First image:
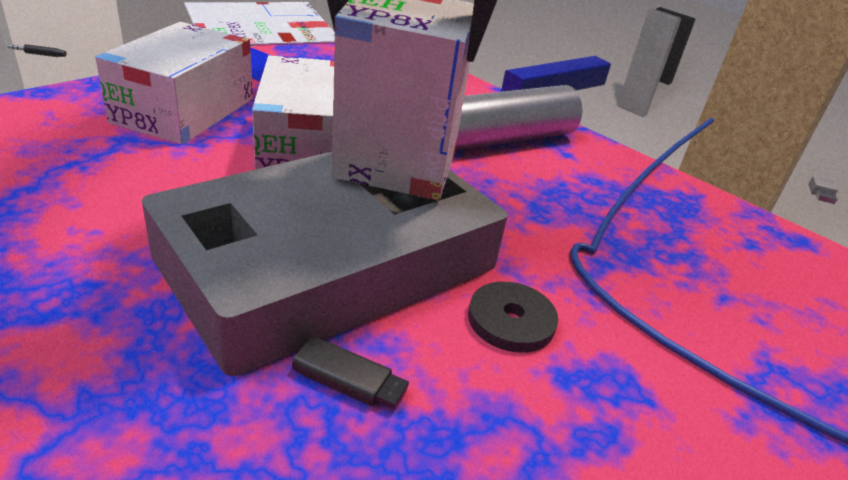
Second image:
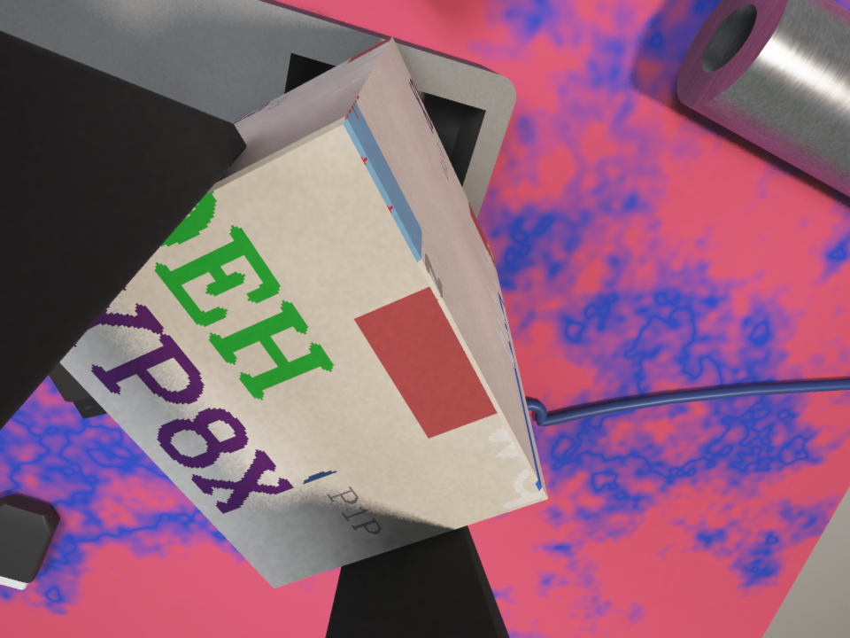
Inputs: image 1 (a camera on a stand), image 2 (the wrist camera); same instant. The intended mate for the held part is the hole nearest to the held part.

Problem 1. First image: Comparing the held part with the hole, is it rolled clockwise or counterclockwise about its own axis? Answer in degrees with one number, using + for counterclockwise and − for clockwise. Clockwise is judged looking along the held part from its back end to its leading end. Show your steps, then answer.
Across its leading end, its midline runs from (345, 154) to (446, 176)
Matched to the hole, that would run from (367, 140) to (426, 193)
So it's rolled about 42° counterclockwise
=> 42
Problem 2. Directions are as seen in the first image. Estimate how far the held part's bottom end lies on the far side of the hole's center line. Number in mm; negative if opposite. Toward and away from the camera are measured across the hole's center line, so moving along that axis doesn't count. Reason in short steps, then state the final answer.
The first image: leading end at (395, 165), hole at (398, 175)
The second image: leading end at (364, 193), hole at (363, 201)
Let g be the gap along the axis, d the offset away from the first image's camera, and s the offset to the right in the first image
s ≈ -2.4 mm
In the first image it looks 5.4 mm out along the axis: 0.86 g + 0.51 d = 5.4
In the second image it looks -1.9 mm out along the axis: 0.28 g - 0.66 d + 0.7 s = -1.9
Solving: g = 4.9 mm, d = 2.4 mm
=> 2.4
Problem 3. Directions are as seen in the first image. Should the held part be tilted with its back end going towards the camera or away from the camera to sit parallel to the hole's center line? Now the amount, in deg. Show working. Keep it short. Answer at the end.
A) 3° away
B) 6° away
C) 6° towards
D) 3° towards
If it were straight, the held part would be seen about 61° from end-on
It's seen about 55° from end-on
Its back end leans 61 - 55 = 6° towards the camera, so its leading end points away from the camera
=> B
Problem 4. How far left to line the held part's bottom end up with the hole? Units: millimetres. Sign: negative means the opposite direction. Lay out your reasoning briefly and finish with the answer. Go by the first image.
Leading end at (395, 165), hole at (398, 175)
Gap along the axis ≈ 4.9 mm
Pushed straight in, it lands at (394, 173)
Its miss has a component of 4.3 px left
Scale that way ≈ 1.78 px/mm
Offset = 4.3 / 1.78 = 2.4 mm
=> -2.4
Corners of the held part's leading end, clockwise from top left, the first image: (357, 134), (453, 154), (438, 200), (332, 177)
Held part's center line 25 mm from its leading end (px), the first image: (399, 126)
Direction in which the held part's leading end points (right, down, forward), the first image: [-0.11, 0.75, 0.66]
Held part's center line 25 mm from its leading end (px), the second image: (353, 229)
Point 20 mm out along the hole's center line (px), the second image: (361, 225)
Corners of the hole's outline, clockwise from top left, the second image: (291, 52), (486, 110), (420, 320), (252, 283)
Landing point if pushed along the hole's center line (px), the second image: (364, 188)
